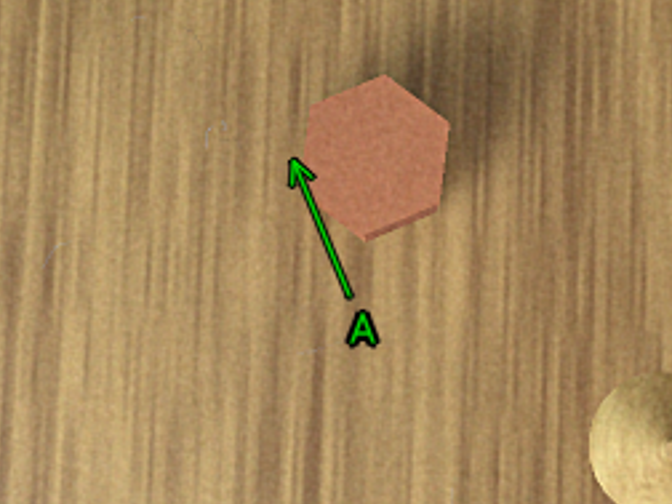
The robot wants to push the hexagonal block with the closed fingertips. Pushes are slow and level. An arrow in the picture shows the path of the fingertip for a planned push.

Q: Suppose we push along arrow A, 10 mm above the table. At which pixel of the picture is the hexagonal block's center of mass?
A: (374, 160)

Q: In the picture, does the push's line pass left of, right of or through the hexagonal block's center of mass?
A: Left of it

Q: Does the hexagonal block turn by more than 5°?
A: Yes
